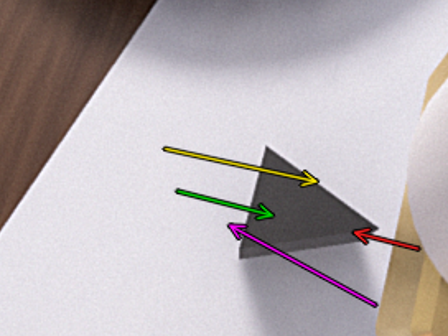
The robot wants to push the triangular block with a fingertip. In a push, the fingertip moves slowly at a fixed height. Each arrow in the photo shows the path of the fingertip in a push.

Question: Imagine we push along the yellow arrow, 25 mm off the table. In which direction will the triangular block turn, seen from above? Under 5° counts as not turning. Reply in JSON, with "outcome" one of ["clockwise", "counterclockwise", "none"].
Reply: {"outcome": "clockwise"}
